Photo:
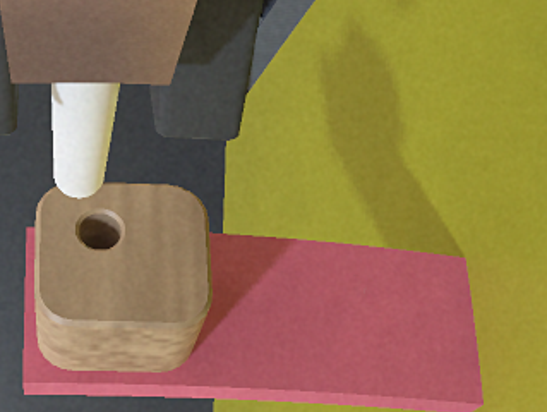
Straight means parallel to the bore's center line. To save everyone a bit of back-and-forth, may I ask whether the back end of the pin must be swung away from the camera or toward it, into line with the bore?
Away
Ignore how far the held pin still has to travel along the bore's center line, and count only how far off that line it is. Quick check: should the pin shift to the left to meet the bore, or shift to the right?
It should shift to the right.
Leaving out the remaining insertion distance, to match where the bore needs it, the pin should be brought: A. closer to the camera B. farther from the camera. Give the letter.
B
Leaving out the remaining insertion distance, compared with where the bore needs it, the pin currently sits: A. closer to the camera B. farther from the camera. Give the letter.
A
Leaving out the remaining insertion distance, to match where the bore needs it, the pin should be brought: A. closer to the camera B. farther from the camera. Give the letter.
B
